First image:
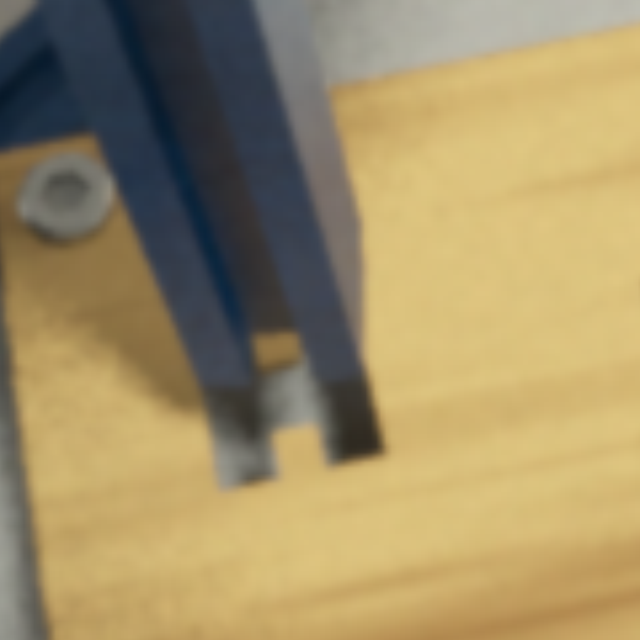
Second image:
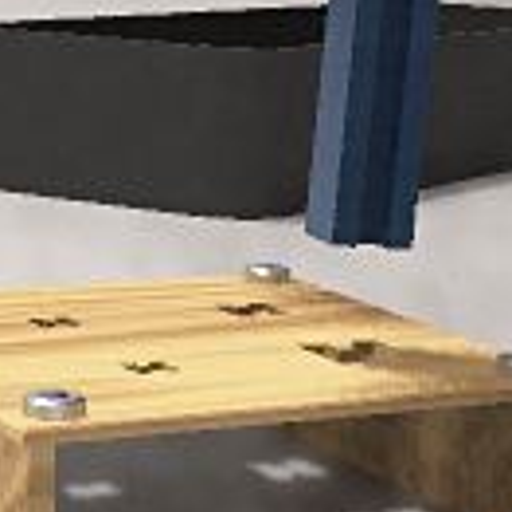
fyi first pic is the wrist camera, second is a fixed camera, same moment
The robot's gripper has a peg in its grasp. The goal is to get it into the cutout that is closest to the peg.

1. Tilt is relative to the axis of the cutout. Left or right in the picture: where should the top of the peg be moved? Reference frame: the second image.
Left

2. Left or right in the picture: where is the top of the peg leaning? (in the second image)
Right

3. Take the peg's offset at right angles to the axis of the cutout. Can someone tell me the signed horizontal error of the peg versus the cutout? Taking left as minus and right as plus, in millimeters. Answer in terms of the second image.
-0.6 mm

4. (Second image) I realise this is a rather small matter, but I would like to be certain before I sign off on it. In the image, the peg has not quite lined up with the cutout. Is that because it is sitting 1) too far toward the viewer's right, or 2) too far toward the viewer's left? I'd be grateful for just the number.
2

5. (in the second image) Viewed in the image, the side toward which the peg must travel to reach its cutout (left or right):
Right

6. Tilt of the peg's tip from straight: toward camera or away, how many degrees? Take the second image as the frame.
Toward, 2°

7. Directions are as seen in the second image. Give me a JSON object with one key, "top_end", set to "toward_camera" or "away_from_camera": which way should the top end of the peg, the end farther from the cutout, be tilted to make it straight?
{"top_end": "toward_camera"}
